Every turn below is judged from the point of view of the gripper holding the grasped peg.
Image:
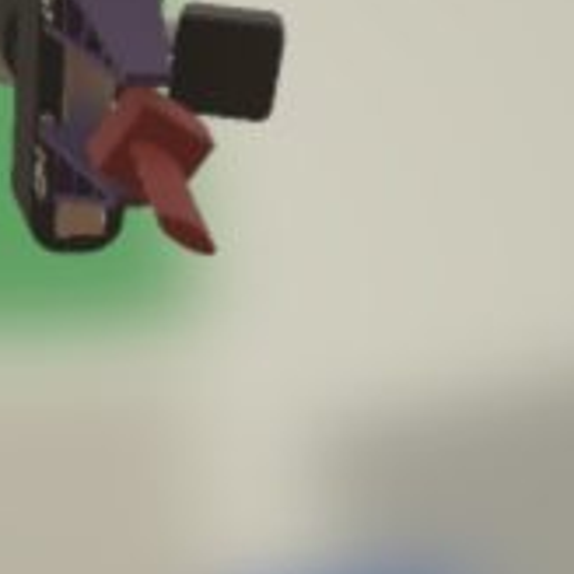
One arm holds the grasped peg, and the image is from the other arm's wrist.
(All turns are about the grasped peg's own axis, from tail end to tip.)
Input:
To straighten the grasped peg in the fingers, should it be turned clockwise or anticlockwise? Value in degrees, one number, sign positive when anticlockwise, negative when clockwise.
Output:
-31
